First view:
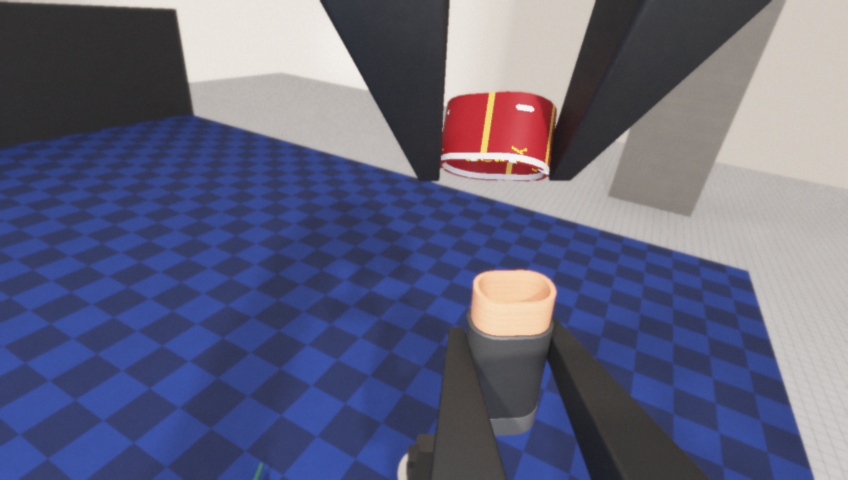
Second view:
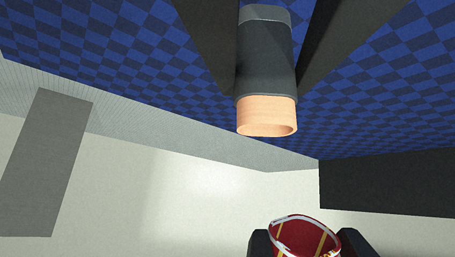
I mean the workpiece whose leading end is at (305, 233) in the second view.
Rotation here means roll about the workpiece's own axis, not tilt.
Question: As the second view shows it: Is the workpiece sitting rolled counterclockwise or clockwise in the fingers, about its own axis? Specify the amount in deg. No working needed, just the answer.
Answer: 29° counterclockwise
